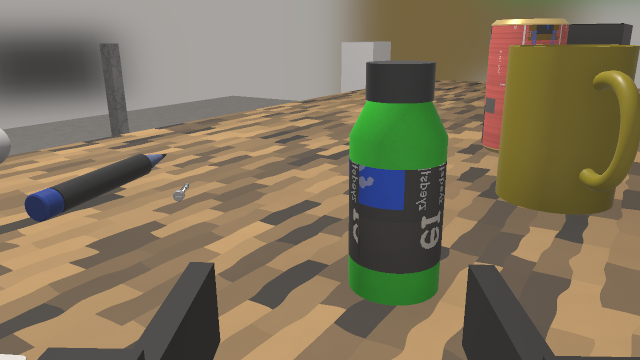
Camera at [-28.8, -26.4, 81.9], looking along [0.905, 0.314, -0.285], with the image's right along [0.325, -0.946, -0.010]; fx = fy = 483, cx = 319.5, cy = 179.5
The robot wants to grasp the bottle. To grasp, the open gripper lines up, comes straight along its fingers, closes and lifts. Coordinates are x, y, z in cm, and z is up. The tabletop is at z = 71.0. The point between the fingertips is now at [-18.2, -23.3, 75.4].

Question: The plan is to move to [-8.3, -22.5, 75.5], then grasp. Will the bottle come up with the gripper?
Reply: Yes.

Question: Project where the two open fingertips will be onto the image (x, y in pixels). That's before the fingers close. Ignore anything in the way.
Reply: [316, 185] and [457, 185]
